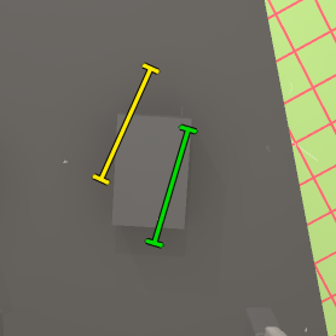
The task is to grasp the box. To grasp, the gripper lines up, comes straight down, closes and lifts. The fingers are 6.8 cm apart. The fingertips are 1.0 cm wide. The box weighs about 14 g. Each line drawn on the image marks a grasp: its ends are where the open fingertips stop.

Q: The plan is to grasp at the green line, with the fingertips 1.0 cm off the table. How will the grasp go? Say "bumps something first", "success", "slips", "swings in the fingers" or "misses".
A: bumps something first
